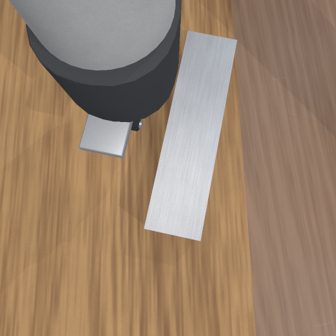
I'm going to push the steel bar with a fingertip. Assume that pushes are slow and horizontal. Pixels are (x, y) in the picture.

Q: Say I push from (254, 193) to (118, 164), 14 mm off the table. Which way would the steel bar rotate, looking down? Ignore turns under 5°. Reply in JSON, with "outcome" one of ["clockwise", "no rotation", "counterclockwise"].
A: {"outcome": "clockwise"}
